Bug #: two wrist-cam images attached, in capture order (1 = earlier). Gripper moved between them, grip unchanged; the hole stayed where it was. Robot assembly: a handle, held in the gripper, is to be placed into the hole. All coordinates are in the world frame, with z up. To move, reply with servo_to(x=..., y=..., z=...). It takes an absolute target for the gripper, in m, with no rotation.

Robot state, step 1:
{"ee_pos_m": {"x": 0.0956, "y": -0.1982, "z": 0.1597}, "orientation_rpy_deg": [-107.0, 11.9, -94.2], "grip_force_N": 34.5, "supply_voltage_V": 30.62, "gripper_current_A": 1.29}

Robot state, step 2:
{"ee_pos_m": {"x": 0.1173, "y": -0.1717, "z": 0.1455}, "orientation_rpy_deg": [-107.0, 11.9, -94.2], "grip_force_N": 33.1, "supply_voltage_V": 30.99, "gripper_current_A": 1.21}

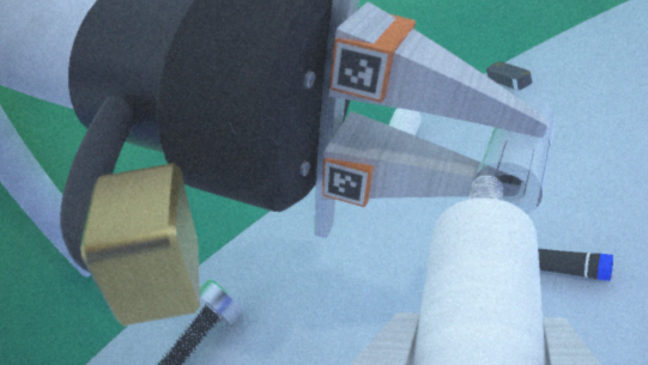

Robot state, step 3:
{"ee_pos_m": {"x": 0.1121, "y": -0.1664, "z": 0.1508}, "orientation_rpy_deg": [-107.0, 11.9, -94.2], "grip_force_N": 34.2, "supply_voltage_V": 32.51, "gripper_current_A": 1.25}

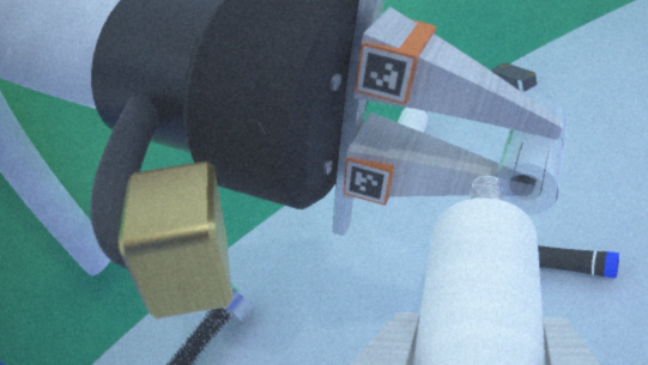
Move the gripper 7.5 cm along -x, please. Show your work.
Now at {"x": 0.1121, "y": -0.1664, "z": 0.1508}
Move by {"x": -0.0750, "y": 0.0000, "z": 0.0000}
x: 0.1121 - 0.0750 = 0.0371
y: -0.1664 + 0.0000 = -0.1664
z: 0.1508 + 0.0000 = 0.1508
Answer: servo_to(x=0.0371, y=-0.1664, z=0.1508)
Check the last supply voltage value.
32.51 V
